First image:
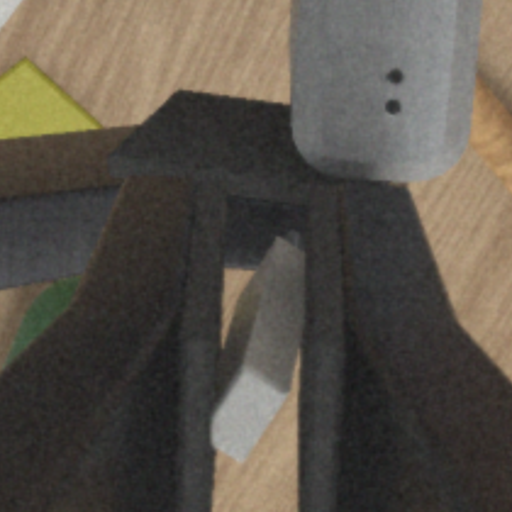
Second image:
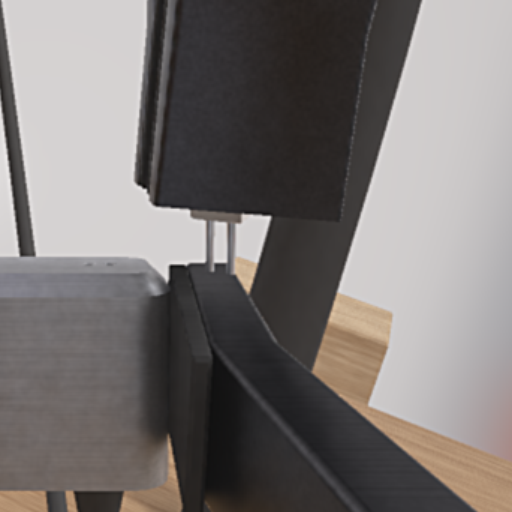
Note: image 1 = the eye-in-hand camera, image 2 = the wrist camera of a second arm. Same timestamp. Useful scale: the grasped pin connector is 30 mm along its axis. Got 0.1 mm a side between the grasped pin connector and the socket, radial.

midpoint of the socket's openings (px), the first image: (394, 92)
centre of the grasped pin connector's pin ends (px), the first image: (285, 248)
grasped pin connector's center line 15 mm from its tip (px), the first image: (266, 322)
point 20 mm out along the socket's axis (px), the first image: (414, 180)
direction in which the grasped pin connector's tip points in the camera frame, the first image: [0.12, -0.20, 0.97]
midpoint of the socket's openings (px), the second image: (99, 263)
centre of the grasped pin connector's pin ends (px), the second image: (220, 272)
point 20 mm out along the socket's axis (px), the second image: (100, 100)
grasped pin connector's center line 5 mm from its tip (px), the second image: (220, 230)
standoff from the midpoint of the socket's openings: 1 mm
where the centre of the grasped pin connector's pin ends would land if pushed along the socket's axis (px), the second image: (220, 277)
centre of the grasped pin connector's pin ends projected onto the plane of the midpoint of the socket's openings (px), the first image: (285, 245)

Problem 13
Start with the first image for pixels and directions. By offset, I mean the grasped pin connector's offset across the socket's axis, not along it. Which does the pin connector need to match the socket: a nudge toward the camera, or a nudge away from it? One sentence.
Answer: It needs a nudge toward the camera.

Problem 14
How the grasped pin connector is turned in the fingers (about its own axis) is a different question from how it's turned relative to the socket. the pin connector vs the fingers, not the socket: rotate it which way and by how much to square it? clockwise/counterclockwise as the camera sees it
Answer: counterclockwise, 28.8°

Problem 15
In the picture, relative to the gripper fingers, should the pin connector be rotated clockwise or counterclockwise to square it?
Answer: It should be rotated counterclockwise.

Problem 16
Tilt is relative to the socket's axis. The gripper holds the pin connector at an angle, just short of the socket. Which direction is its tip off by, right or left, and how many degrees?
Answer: Right, 5.6 degrees

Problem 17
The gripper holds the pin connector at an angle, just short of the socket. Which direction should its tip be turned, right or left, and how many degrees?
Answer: Left, 5.6 degrees

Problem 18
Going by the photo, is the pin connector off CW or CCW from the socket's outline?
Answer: It's off 27.5° CW.

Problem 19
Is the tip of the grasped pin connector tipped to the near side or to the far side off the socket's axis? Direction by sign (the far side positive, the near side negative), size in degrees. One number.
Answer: 2.1

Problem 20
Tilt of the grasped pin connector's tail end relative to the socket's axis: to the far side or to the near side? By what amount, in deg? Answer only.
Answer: 2.1° to the near side

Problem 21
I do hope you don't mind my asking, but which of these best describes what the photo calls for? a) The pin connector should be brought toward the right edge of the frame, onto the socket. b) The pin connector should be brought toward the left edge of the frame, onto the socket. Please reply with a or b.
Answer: a
